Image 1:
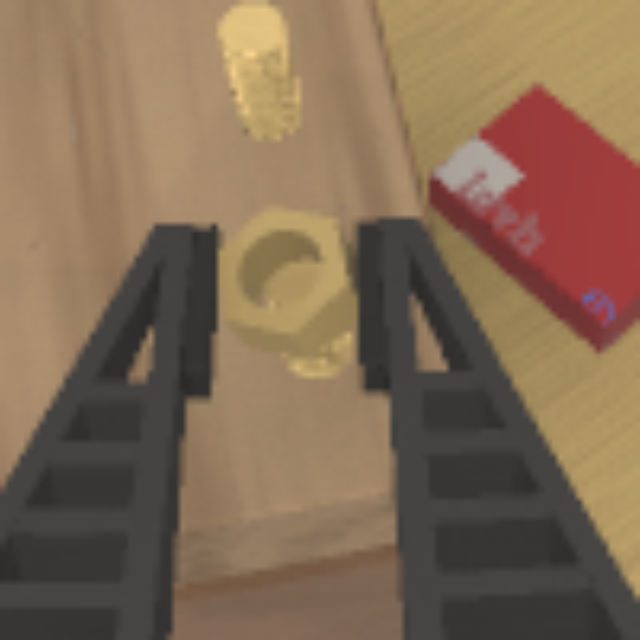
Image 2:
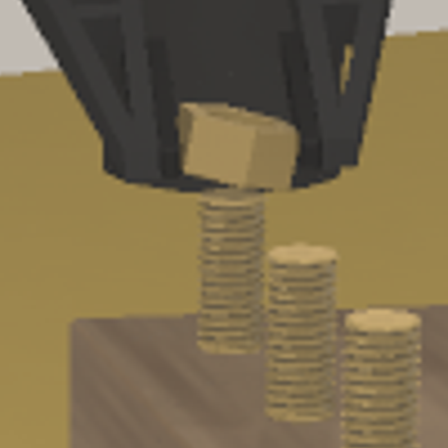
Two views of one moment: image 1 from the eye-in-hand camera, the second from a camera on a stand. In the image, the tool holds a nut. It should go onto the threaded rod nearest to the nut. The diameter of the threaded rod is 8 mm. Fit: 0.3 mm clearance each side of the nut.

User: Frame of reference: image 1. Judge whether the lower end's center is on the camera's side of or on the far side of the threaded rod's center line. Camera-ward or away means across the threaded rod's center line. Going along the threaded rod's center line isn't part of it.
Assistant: camera's side
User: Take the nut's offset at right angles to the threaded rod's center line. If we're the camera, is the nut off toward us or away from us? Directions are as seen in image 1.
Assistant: toward us
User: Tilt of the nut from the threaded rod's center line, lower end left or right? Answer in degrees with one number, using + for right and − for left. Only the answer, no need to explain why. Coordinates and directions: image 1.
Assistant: 11
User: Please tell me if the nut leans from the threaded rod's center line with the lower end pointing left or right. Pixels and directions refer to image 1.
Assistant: right
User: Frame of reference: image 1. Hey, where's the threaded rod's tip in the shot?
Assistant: (299, 274)
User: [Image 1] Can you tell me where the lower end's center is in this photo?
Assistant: (300, 298)
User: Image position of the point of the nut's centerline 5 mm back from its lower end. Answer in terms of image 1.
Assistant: (285, 277)
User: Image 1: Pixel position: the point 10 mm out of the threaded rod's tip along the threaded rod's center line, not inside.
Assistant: (288, 227)
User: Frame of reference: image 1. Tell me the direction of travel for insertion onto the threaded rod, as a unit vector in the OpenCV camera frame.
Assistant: [0.05, 0.63, 0.77]
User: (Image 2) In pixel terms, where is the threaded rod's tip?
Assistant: (232, 194)
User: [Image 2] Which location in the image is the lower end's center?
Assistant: (228, 175)
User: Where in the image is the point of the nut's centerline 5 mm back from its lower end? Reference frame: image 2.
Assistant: (237, 133)
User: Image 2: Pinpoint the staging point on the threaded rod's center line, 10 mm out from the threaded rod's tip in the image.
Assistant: (233, 108)
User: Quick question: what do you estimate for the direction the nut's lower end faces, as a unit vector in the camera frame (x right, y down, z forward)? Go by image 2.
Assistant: [-0.21, 0.94, 0.28]
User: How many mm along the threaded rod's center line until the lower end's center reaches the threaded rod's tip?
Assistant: 1.5 mm
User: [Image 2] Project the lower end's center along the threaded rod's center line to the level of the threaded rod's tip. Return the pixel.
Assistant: (228, 188)
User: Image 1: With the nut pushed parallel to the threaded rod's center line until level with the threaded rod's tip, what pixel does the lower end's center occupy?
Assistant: (302, 305)
